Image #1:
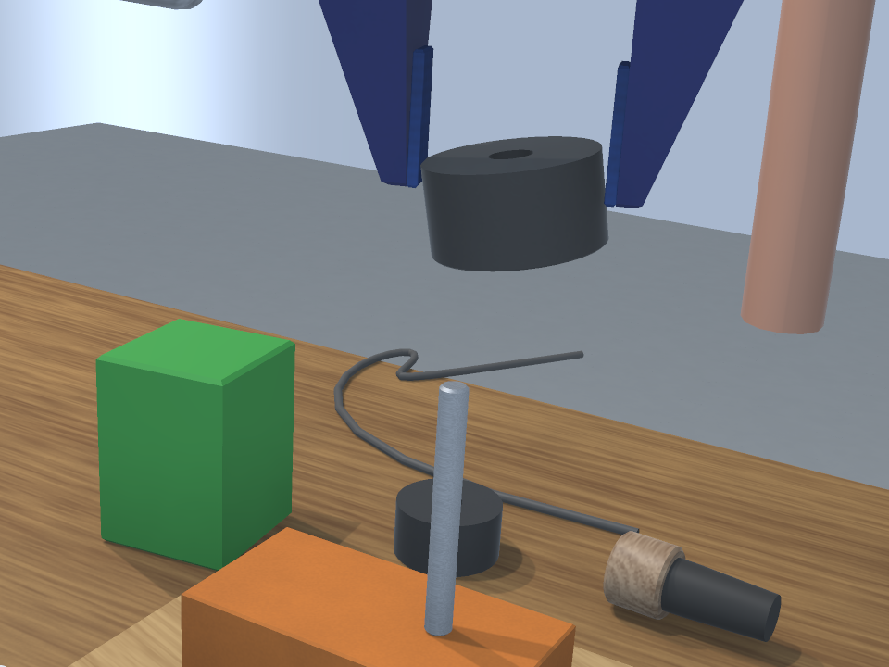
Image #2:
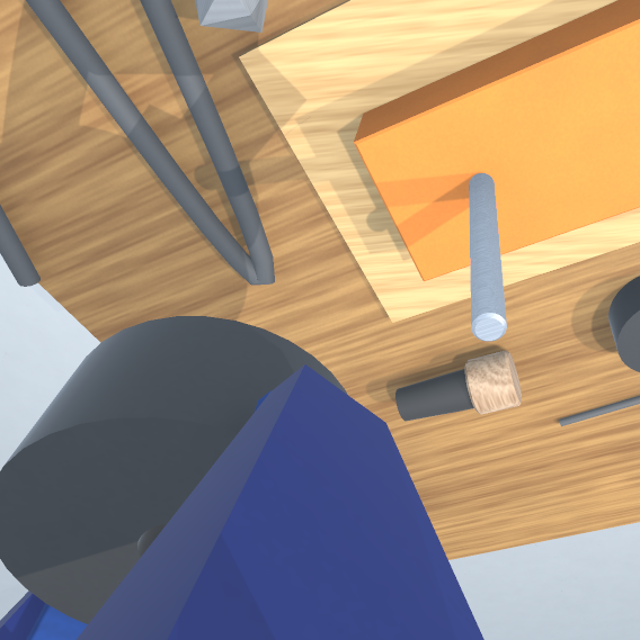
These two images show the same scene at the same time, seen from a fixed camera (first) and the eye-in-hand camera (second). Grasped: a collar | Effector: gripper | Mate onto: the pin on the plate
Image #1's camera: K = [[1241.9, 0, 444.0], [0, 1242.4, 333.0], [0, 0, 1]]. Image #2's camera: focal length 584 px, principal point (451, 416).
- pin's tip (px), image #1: (454, 385)
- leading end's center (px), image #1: (519, 246)
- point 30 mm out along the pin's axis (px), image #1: (463, 249)
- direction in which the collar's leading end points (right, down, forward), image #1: [0.11, 0.94, 0.31]
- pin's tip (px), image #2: (489, 329)
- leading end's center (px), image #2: (222, 437)
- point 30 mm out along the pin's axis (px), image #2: (495, 456)
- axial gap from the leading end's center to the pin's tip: 40.2 mm
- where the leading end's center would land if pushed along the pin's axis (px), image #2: (293, 255)
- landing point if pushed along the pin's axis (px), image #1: (502, 453)
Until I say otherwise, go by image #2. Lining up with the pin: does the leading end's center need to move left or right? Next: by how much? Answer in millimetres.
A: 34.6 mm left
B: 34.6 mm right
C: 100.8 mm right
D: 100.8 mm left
B
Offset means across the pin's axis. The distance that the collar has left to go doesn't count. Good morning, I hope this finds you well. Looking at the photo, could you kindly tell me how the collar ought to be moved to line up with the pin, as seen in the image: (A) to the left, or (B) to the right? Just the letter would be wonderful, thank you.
B
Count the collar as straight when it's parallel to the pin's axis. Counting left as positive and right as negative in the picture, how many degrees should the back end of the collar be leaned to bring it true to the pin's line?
4.6°
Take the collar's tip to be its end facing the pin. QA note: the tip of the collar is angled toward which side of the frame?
Left
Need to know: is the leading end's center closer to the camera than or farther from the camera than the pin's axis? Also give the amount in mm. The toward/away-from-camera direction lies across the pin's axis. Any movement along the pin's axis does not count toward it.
8.4 mm closer
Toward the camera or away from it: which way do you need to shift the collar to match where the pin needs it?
Away
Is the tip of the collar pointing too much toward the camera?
No
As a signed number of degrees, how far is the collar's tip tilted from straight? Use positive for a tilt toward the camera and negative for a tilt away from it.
-8.7°
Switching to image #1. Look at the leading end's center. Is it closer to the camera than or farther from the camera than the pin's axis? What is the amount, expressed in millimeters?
34.0 mm closer
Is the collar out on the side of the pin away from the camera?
No
